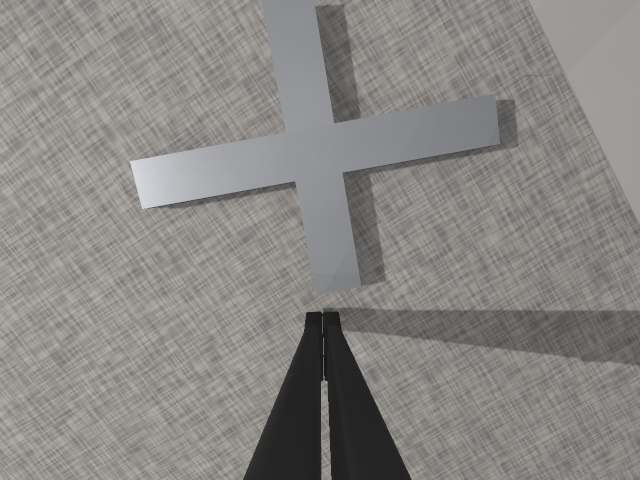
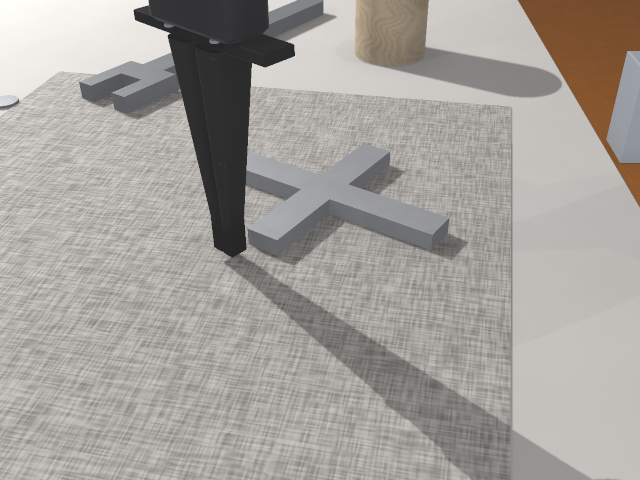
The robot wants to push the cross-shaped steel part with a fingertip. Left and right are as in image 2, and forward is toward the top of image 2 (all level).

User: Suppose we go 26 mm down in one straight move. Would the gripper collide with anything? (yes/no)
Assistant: yes
